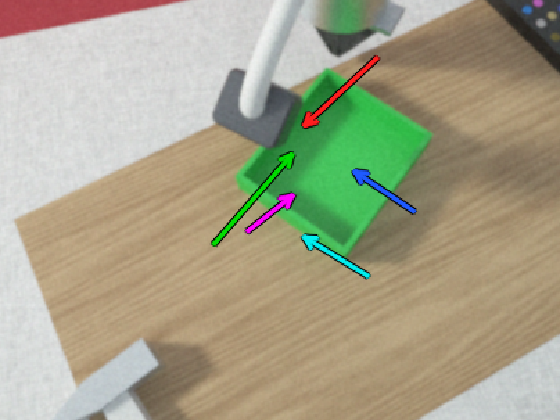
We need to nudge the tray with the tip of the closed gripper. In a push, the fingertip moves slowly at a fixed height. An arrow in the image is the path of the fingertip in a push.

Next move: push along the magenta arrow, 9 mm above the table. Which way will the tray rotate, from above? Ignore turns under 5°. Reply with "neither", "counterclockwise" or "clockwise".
neither
